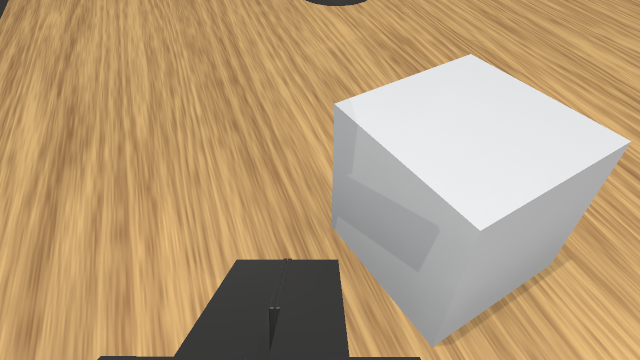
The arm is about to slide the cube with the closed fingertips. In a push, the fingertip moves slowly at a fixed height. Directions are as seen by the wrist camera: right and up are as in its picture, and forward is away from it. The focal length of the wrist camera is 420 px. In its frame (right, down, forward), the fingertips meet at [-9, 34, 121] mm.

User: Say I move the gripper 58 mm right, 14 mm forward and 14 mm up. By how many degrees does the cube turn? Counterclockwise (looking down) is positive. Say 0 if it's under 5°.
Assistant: 42
